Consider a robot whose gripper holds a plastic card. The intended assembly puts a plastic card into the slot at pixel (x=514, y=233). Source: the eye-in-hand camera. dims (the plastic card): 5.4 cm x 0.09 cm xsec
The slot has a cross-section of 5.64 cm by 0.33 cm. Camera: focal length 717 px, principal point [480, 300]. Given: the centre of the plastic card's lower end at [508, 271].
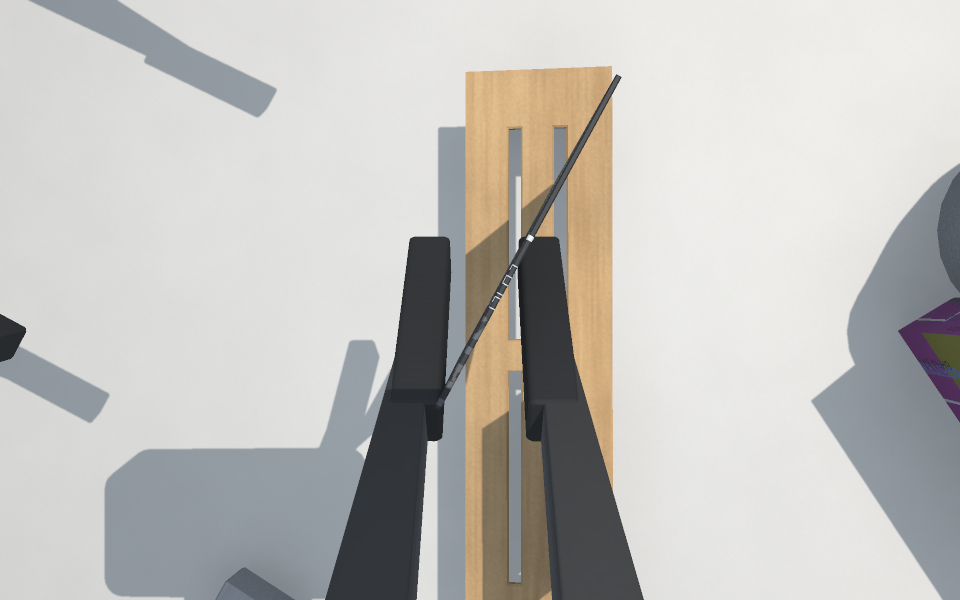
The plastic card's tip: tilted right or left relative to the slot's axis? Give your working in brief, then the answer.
Tip at [508, 271]
50 mm back along its center line: [516, 258]
If it were straight, that would be at [487, 259]
The difference has a component of 29.1 px right
At about 5.19 px/mm, that's 29.1 / 5.19 = 5.6 mm
Its tail end leans asin(5.6 / 50) = 6° that way, so its tip points left
Final answer: left
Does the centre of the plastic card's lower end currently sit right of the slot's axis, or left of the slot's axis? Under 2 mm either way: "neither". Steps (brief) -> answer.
Tip at [508, 271], slot at [514, 233]
Gap along the axis ≈ 3.9 mm
Pushed straight in, it lands at [509, 272]
Its miss has a component of 5.5 px left
Scale that way ≈ 3.74 px/mm
Offset = 5.5 / 3.74 = 1.5 mm
Final answer: neither
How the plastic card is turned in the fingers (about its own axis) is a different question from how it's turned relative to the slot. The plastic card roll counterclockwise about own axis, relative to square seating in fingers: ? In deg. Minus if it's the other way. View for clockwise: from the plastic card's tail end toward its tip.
-29
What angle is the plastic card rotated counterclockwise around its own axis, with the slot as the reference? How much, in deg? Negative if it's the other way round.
-29
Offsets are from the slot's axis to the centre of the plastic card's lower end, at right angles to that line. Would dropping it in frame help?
No
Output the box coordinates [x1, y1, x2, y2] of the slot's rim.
[508, 128, 520, 339]
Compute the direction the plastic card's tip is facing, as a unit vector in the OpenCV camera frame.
[0.01, 0.01, 1.00]
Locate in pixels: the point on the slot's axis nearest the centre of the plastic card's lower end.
[513, 232]
